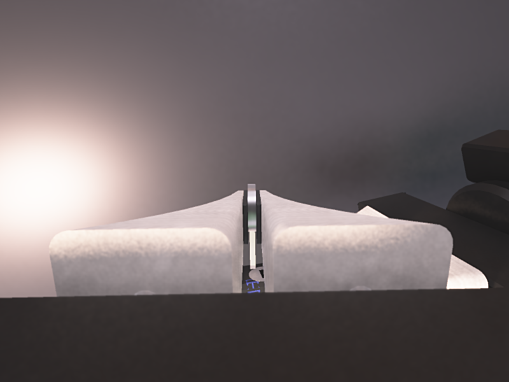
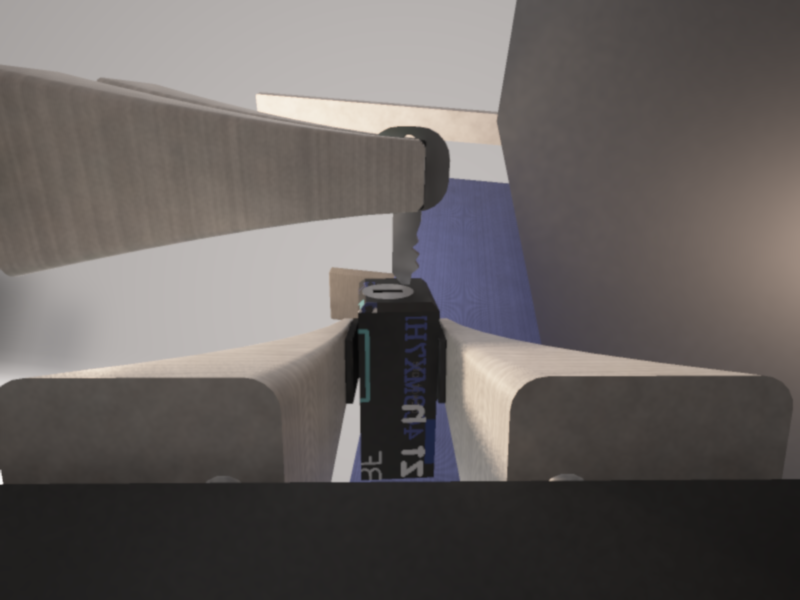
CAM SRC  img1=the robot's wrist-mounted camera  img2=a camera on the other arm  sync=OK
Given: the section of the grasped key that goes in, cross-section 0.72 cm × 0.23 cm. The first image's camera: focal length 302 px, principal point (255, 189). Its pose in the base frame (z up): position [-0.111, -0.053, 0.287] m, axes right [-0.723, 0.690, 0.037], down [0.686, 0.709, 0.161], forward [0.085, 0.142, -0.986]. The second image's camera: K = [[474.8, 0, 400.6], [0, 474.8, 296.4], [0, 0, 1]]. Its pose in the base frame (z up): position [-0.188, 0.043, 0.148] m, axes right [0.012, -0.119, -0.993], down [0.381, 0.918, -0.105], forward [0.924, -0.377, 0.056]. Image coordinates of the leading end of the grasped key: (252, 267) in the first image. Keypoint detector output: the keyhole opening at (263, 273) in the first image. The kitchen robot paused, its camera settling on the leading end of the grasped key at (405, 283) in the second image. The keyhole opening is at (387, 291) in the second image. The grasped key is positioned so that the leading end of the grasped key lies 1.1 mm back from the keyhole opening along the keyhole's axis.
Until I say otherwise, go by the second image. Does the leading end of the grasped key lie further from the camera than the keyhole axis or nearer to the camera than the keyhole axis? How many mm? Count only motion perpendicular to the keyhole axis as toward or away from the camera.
4 mm further
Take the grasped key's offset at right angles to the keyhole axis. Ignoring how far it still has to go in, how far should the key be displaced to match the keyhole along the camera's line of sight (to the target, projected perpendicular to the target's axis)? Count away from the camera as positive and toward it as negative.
-4 mm
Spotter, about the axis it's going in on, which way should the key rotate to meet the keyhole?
Counterclockwise
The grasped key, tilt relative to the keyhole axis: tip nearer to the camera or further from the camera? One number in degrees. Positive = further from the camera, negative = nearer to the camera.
3
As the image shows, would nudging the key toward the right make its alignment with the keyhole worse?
Yes
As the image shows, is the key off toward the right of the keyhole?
Yes
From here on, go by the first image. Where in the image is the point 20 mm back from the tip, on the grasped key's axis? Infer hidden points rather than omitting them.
(252, 226)
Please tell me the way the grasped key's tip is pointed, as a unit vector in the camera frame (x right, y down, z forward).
[0.01, 0.98, 0.22]
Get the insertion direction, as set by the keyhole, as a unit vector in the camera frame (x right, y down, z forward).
[0.06, 0.97, 0.24]
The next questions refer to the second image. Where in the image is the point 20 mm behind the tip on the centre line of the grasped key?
(407, 207)
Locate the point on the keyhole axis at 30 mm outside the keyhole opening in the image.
(388, 170)
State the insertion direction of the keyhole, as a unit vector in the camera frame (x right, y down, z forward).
[-0.01, 0.95, 0.30]
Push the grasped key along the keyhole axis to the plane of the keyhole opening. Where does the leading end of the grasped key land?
(405, 286)
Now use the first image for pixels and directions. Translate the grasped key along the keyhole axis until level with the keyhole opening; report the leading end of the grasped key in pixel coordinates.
(253, 269)
